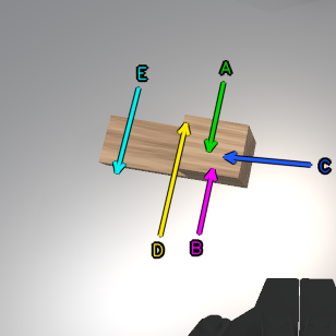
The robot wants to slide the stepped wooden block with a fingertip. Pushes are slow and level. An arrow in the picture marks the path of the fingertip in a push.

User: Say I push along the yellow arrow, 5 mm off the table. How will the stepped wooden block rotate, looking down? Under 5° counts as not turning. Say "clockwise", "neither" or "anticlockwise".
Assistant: clockwise
